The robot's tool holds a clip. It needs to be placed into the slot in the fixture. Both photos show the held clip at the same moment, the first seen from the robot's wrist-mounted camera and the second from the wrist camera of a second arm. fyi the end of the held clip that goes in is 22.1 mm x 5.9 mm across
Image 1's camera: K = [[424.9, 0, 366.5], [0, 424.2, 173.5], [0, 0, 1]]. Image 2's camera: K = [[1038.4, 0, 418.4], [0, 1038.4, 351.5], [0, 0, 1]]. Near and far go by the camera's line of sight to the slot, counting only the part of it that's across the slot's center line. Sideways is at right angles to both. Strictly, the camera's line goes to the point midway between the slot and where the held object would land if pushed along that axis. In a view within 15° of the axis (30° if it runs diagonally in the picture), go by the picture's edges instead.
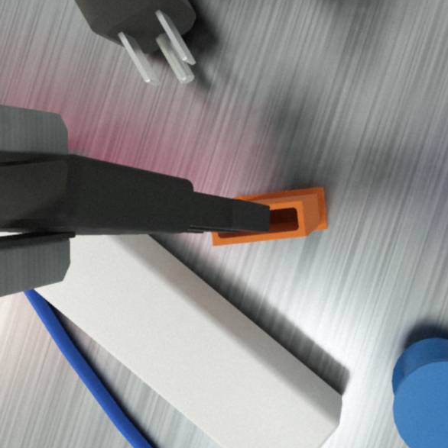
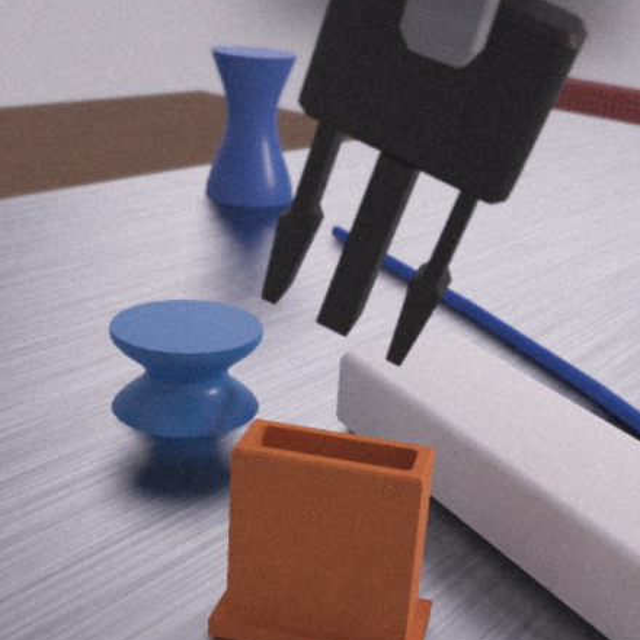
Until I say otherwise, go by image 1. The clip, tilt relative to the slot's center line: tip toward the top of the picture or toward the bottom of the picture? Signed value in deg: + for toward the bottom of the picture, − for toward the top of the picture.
+17
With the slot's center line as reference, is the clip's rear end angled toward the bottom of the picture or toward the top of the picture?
Up
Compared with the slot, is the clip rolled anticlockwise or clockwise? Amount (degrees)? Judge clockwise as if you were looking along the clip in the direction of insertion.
Clockwise, 4°
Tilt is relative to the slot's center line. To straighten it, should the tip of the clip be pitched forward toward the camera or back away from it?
The tip should be pitched back away from the camera.
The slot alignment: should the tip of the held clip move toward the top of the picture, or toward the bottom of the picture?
Down
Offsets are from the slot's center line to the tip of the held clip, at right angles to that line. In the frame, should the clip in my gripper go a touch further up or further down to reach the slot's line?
down
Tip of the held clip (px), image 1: (232, 219)
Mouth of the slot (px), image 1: (257, 223)
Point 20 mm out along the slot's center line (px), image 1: (232, 234)
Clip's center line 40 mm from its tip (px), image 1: (53, 199)
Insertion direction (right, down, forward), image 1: [0.03, -0.01, 1.00]
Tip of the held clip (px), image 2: (337, 321)
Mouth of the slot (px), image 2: (335, 447)
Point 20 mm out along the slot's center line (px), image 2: (345, 311)
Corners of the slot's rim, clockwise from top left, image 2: (263, 424), (419, 450), (411, 471), (249, 444)
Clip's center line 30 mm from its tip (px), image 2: (417, 118)
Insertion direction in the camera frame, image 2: [-0.10, 0.92, 0.37]
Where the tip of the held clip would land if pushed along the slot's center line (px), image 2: (328, 457)
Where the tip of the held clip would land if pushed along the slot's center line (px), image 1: (256, 211)
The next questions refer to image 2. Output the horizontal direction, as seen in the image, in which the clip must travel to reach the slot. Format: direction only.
right
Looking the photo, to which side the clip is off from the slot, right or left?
Left
